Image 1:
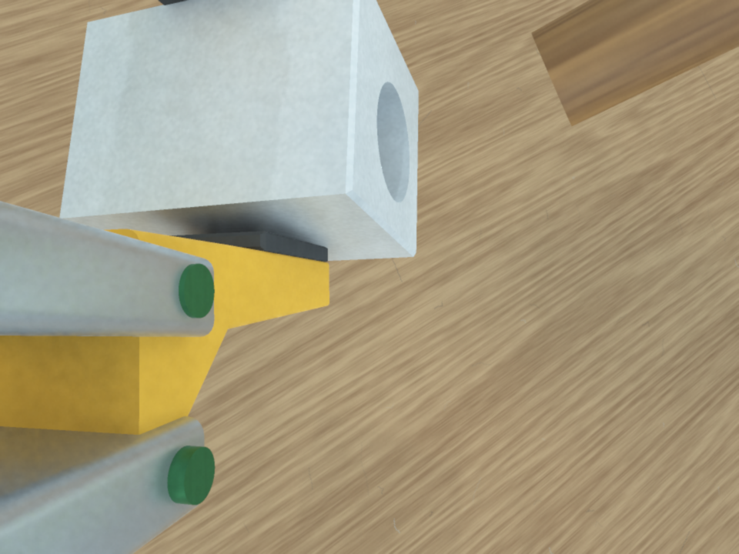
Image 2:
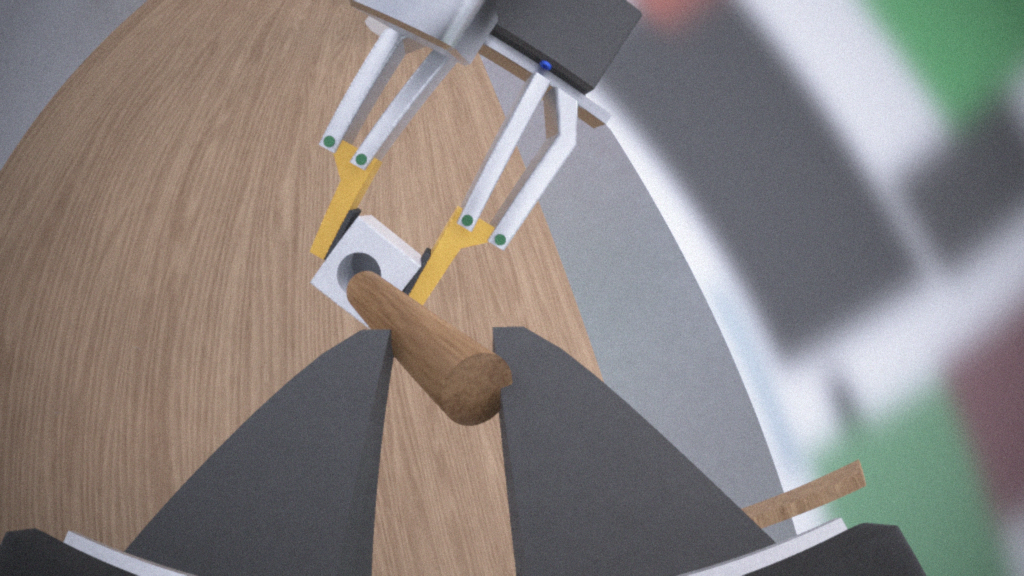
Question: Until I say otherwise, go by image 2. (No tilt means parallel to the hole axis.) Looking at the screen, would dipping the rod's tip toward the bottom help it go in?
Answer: Yes
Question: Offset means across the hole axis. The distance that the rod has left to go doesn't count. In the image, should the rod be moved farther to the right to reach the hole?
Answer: No
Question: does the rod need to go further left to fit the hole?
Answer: yes
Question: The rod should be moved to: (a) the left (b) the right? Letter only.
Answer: a
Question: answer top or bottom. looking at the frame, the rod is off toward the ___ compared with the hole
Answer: bottom
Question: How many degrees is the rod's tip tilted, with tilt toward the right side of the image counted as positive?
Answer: -20°
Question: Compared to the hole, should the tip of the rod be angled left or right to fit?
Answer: Right.
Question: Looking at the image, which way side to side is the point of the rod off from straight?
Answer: Left
